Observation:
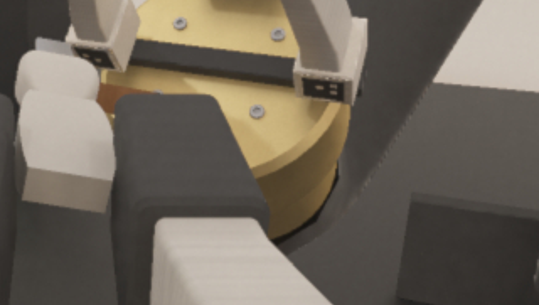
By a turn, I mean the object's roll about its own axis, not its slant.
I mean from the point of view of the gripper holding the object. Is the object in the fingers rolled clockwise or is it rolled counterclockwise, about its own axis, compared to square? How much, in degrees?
11° clockwise
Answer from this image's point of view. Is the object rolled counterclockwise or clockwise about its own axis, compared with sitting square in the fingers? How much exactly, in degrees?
11° clockwise
